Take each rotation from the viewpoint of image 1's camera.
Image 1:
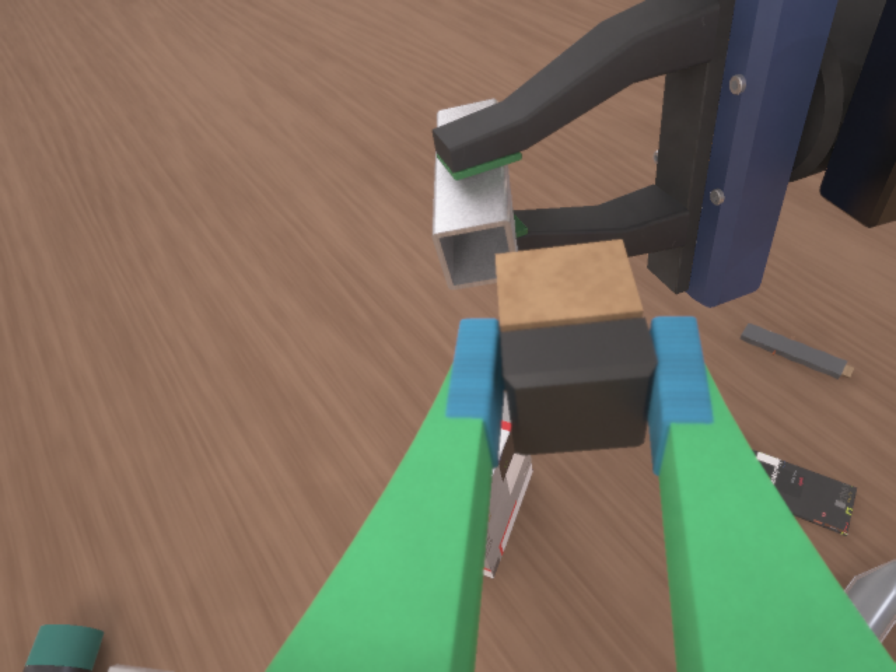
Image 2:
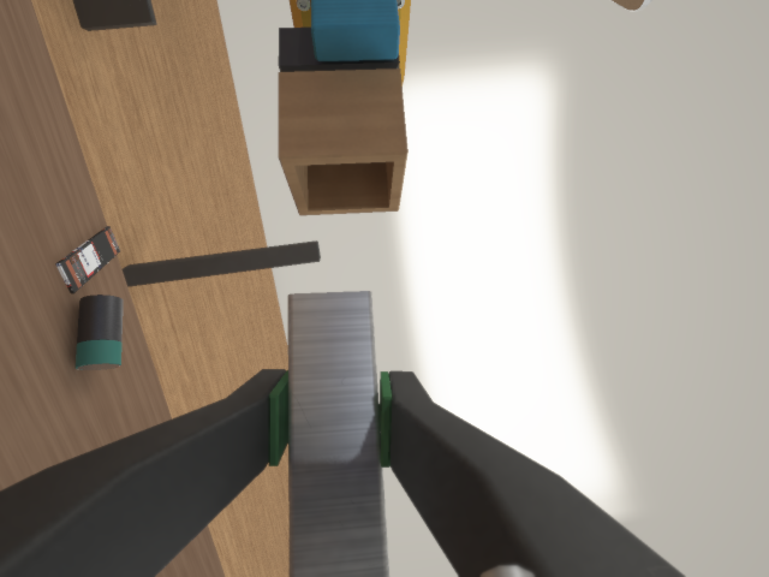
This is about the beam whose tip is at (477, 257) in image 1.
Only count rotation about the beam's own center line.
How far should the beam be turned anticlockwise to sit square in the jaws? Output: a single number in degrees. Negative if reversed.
-4
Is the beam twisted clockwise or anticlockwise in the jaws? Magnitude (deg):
4° anticlockwise
